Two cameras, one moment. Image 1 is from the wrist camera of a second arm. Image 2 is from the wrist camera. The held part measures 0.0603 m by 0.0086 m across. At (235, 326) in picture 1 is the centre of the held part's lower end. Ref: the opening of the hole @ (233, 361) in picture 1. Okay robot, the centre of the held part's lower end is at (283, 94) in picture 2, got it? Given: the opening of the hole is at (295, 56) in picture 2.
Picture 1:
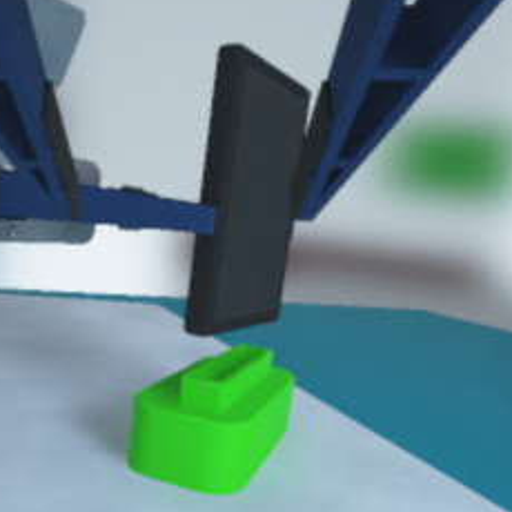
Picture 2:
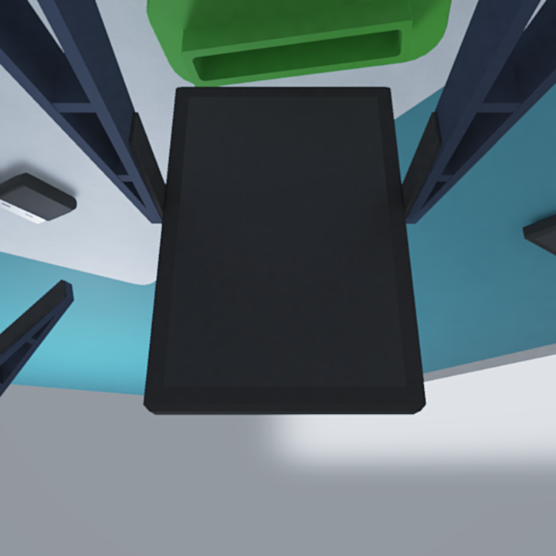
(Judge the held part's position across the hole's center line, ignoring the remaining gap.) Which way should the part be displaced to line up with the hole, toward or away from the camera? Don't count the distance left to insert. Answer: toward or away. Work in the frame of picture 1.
away
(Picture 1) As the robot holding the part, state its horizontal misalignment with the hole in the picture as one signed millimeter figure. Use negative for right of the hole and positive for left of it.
+0.8 mm
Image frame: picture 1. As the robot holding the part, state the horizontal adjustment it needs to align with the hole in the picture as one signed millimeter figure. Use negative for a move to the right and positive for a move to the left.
-0.8 mm
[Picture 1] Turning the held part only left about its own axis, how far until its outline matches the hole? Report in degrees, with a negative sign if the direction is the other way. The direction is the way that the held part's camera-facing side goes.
-9
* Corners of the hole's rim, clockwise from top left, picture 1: (190, 375), (243, 345), (266, 350), (219, 381)
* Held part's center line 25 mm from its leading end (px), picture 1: (245, 257)
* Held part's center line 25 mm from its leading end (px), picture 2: (283, 167)
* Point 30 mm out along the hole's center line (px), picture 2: (297, 139)
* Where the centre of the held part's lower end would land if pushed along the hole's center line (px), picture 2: (282, 59)
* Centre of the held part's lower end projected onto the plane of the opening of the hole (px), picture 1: (230, 363)
